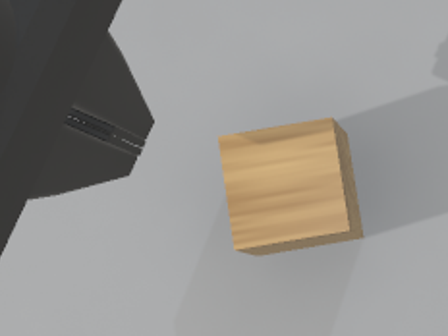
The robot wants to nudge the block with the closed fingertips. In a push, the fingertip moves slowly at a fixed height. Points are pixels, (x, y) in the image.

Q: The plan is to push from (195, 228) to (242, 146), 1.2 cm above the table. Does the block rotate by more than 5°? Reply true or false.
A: true
